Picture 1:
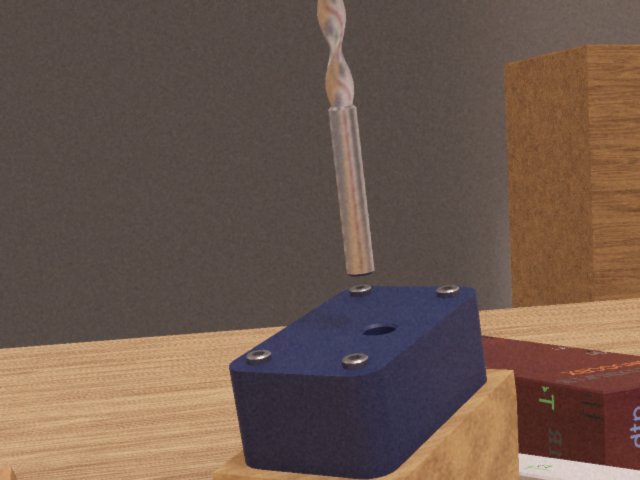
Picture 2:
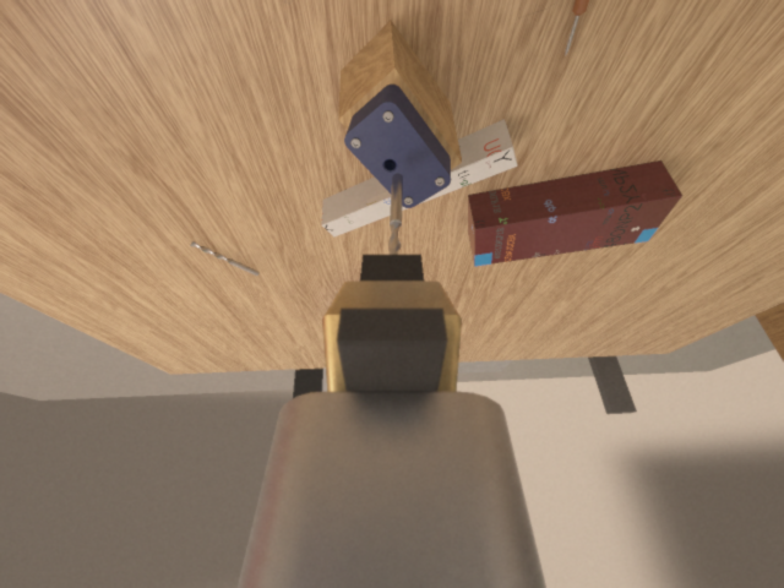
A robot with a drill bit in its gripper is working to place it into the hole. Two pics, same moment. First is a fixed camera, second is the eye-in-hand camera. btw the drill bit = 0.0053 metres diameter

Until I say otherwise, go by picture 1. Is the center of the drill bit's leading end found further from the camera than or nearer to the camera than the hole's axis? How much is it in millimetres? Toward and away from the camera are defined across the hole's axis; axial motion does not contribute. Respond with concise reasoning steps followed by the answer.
Picture 1: leading end at x=360, y=274, hole at x=378, y=329
Picture 2: leading end at x=397, y=177, hole at x=389, y=165
Let g be the gap along the axis, d the offset away from picture 1's camera, and s the offset to the right in picture 1
s ≈ -1.9 mm
In picture 1 it looks 10.8 mm out along the axis: 0.95 g + 0.3 d = 10.8
In picture 2 it looks 4.6 mm across the axis (right is positive): 0.98 d - 0.21 s = 4.6
Solving: g = 10.0 mm, d = 4.3 mm
Final answer: 4.3 mm further

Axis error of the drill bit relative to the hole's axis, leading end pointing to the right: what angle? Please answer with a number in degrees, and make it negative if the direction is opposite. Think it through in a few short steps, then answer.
Leading end at x=360, y=274
50 mm back along its center line: x=330, y=7
If it were straight, that would be at x=322, y=9
The difference has a component of 8.4 px to the right
At about 5.49 px/mm, that's 8.4 / 5.49 = 1.5 mm
Its back end leans asin(1.5 / 50) = 2° that way, so its leading end points to the left
Final answer: -2

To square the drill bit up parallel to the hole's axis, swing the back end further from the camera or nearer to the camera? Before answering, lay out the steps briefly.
If it were straight, the drill bit would be seen about 75° from end-on
It's seen about 79° from end-on
Its back end leans 79 - 75 = 4° further from the camera, so its leading end points nearer to the camera
Final answer: Nearer

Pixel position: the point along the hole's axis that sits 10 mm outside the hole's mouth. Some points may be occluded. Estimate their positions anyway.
x=371, y=278

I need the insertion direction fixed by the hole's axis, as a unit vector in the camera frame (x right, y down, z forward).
[0.15, 0.96, 0.22]

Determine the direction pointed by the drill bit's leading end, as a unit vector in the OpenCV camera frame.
[0.12, 0.98, 0.16]

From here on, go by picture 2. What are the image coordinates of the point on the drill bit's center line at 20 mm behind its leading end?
x=396, y=205

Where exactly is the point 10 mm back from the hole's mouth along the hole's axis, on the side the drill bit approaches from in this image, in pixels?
x=387, y=177

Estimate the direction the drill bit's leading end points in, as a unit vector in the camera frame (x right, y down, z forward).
[0.04, -0.82, 0.57]

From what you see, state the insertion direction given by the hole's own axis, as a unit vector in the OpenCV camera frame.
[0.09, -0.79, 0.61]

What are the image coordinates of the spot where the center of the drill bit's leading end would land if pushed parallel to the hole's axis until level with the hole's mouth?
x=399, y=165

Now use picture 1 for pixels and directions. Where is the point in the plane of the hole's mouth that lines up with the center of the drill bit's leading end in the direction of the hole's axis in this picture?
x=368, y=323
